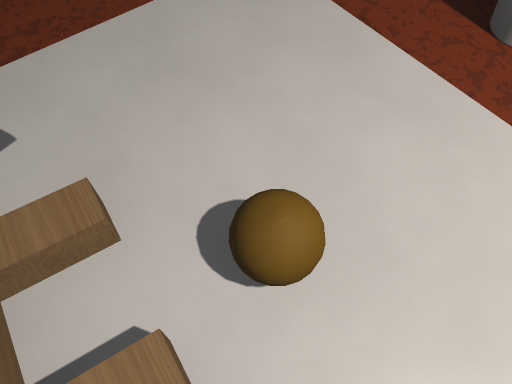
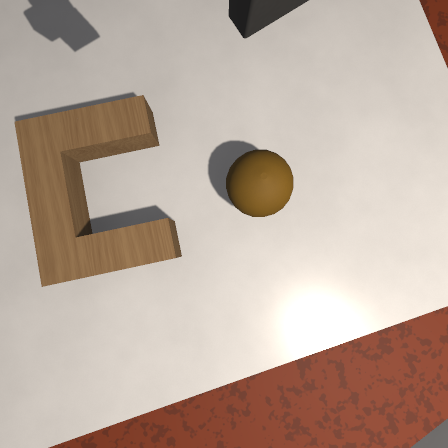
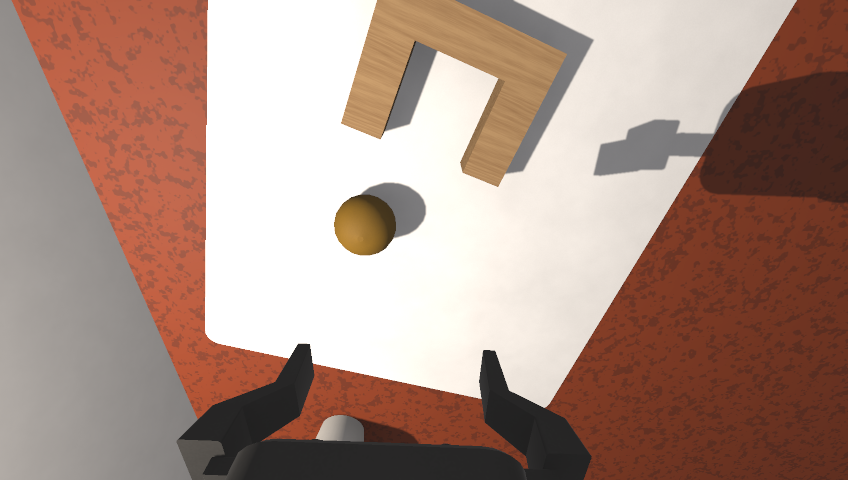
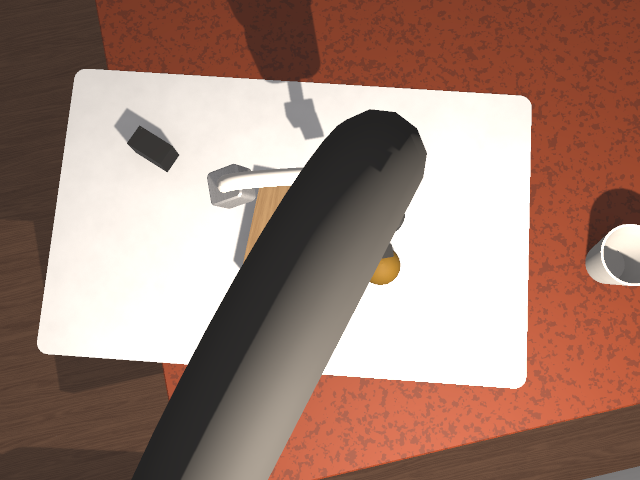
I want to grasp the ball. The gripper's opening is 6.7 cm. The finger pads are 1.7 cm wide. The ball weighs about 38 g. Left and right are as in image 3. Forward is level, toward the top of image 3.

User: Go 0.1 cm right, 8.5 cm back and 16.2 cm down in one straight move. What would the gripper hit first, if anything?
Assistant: Nothing
